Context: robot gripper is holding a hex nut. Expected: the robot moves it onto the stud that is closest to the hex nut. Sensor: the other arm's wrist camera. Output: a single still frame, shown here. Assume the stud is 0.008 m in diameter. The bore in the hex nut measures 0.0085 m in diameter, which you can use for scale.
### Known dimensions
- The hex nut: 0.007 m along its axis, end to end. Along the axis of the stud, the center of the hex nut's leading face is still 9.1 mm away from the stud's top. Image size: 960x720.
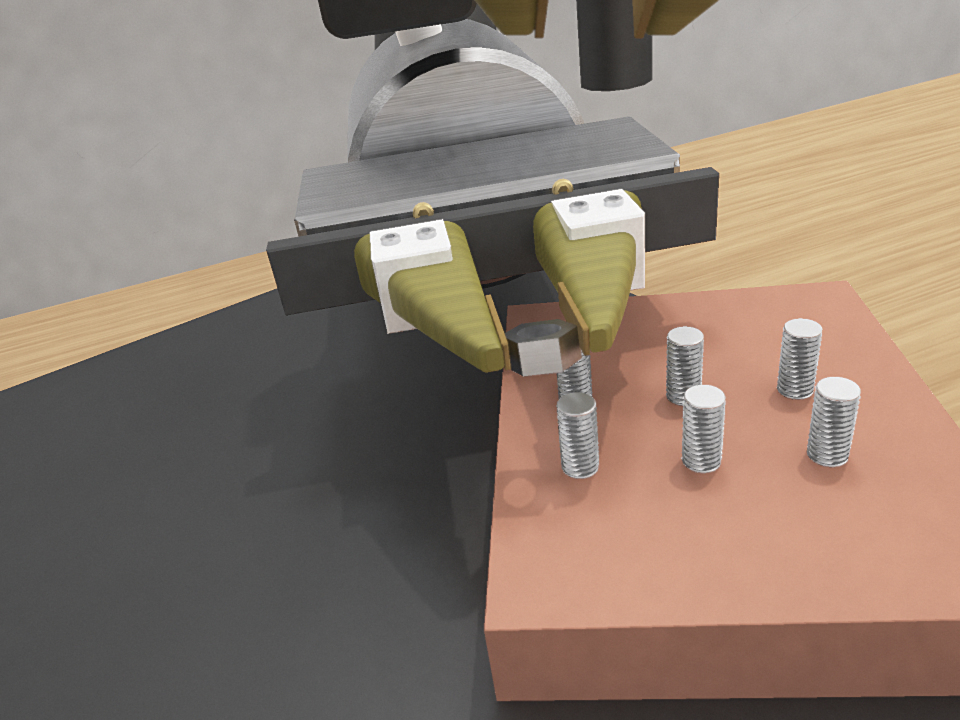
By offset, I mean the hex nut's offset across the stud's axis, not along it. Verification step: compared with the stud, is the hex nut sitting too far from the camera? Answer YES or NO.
YES
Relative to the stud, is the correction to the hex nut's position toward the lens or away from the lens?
Toward the lens
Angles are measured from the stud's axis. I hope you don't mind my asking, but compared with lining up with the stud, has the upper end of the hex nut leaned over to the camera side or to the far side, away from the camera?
Far side
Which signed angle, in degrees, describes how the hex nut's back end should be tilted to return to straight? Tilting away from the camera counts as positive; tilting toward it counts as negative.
-14.0°
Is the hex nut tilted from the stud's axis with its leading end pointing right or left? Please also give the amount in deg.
3.3° right
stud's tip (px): [576, 403]
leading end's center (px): [543, 364]
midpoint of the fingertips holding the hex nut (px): [546, 350]
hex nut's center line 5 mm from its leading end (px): [540, 339]
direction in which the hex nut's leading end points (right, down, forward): [0.16, 0.94, 0.31]
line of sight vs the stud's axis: 53.8°
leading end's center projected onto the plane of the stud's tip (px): [547, 401]
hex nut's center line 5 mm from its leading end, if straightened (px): [541, 342]
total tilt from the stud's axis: 14.4°
